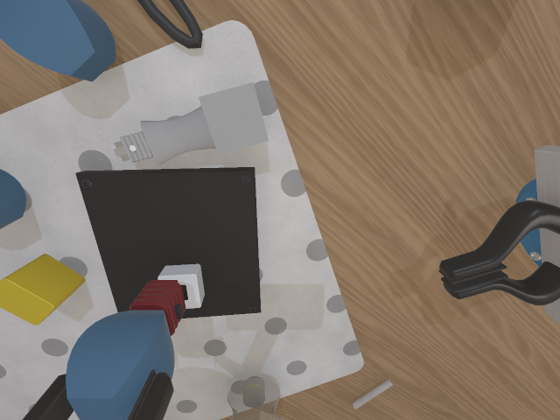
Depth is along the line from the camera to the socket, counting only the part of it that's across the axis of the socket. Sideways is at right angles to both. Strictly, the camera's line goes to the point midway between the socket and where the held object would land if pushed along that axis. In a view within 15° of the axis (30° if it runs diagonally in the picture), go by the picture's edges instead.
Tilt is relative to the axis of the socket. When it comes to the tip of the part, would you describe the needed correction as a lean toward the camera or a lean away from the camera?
Away
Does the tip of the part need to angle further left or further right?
Further left
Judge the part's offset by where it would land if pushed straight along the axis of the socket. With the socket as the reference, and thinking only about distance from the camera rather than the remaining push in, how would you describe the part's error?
Closer to the camera than the target
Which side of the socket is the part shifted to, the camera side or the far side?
The camera side, 8.5 mm.
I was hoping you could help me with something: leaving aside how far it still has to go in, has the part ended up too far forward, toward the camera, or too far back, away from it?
forward
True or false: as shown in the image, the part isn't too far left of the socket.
False
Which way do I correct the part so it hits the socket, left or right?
right
